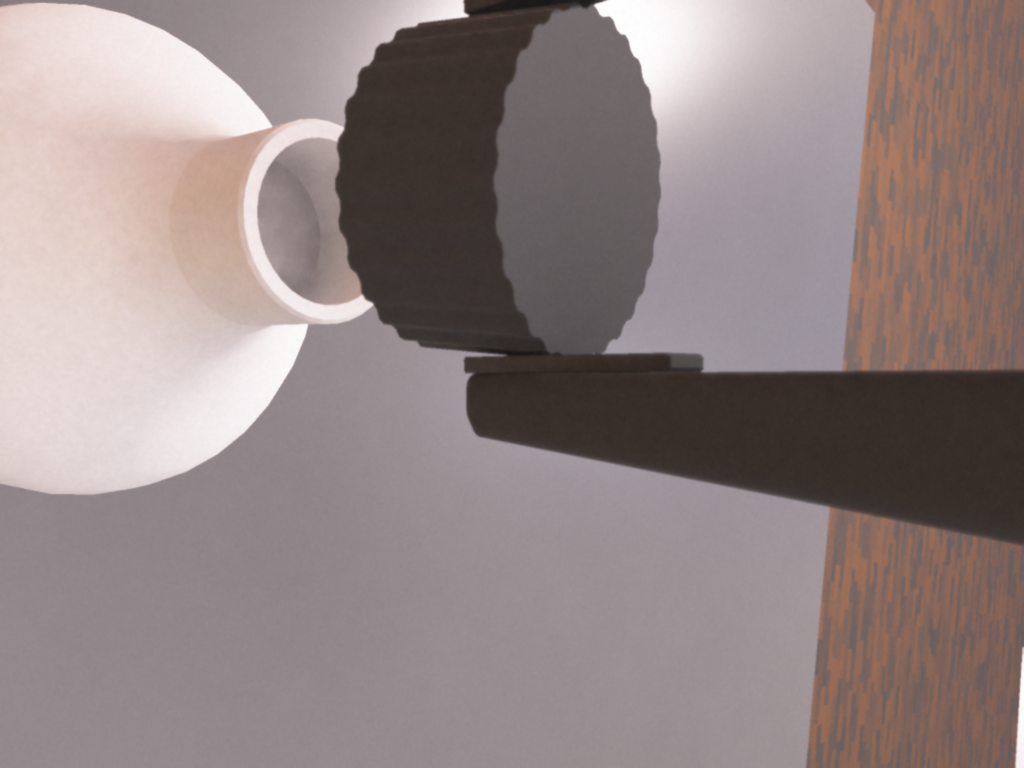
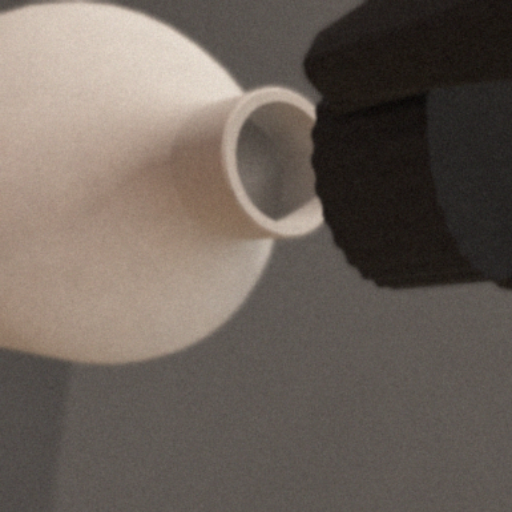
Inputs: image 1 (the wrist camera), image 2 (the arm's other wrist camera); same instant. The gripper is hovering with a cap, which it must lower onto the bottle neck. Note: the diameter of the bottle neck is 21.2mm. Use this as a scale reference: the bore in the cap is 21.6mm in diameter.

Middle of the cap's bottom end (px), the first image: x=443, y=190
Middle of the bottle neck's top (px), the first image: x=327, y=222
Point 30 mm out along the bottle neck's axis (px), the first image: x=554, y=189
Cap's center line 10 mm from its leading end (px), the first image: x=545, y=189
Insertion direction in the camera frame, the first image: [-0.75, -0.02, 0.66]
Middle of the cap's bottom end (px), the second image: x=385, y=177
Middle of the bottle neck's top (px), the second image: x=287, y=163
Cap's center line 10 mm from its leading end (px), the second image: x=458, y=164
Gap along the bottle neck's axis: 22 mm
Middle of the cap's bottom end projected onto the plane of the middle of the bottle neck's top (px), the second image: x=271, y=191
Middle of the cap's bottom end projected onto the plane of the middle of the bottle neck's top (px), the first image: x=287, y=215

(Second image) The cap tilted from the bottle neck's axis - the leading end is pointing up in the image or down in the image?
Down

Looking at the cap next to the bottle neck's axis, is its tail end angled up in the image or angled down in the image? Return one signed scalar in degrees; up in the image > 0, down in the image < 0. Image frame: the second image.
3.0

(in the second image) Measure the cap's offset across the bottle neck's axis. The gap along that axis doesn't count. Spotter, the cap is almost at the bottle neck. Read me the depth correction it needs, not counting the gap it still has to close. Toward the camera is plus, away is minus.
-4 mm

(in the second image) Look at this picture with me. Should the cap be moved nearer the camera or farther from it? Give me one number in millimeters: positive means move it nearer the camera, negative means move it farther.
-4 mm

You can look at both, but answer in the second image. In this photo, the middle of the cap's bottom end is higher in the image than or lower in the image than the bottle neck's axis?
Lower

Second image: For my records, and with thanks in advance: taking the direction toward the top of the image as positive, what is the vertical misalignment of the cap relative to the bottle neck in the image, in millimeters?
-4 mm

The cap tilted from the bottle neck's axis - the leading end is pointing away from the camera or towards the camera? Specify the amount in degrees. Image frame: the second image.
Towards, 9.4°

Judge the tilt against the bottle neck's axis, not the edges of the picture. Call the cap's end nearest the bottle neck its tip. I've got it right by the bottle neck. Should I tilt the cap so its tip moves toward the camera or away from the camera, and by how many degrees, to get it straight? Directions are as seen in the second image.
Tip away from the camera, 9.4°

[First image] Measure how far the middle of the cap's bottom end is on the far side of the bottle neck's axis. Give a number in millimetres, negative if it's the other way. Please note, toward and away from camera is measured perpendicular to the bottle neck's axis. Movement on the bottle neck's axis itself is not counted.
-5

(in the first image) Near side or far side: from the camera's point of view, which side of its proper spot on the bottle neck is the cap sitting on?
Near side
